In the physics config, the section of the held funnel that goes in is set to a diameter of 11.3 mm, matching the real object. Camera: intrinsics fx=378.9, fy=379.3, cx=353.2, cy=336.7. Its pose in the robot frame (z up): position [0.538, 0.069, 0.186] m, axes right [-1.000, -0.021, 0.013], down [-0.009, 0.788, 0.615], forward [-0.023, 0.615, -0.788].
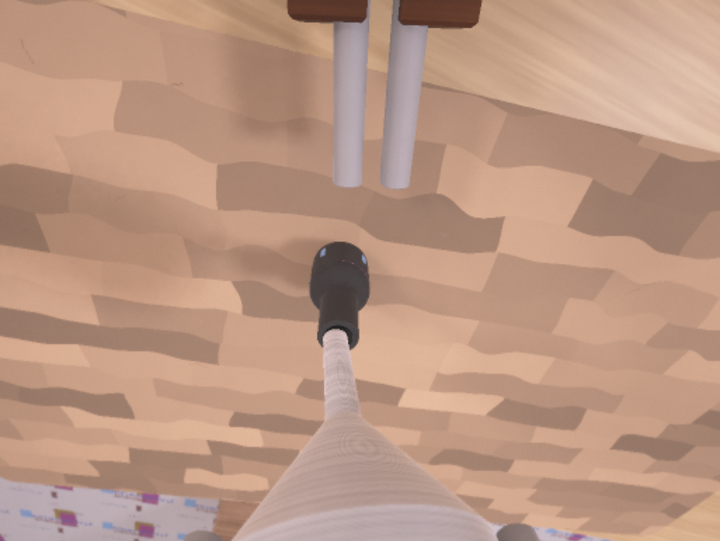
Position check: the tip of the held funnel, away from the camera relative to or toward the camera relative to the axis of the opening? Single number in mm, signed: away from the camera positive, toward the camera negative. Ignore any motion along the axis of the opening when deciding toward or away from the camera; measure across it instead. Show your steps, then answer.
Leading end at (335, 338), opening at (338, 337)
Gap along the axis ≈ 11.3 mm
Pushed straight in, it lands at (335, 320)
Its miss has a component of 17.0 px toward the camera
Scale that way ≈ 1.97 px/mm
Offset = 17.0 / 1.97 = 8.6 mm
Answer: -8.6
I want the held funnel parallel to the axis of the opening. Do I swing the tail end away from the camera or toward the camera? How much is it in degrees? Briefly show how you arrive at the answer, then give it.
If it were straight, the held funnel would be seen about 38° from end-on
It's seen about 44° from end-on
Its tail end leans 44 - 38 = 6° away from the camera, so its leading end points toward the camera
Answer: toward, 6°
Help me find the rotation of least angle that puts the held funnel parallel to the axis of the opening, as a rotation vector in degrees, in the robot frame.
[6, 6, 0]
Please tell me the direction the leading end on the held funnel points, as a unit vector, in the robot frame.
[0.10, -0.11, -0.99]
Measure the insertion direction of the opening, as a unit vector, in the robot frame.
[0.00, 0.00, -1.00]
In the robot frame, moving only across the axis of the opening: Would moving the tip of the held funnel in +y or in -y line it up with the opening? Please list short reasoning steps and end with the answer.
Move right ≈ 1.2 mm, along [-1.00, 0.03, 0.00]
Move away from the camera ≈ 8.6 mm, along [0.03, 1.00, 0.00]
y: 1.2 × 0.03 + 8.6 × 1.0 = 8.6 mm
Answer: +y
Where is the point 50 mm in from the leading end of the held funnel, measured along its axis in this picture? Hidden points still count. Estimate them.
(347, 461)
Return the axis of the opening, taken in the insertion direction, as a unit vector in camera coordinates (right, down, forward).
[-0.01, -0.62, 0.79]
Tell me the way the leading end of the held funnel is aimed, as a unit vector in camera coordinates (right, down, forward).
[-0.11, -0.69, 0.71]
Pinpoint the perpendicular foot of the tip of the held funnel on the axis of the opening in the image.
(337, 355)
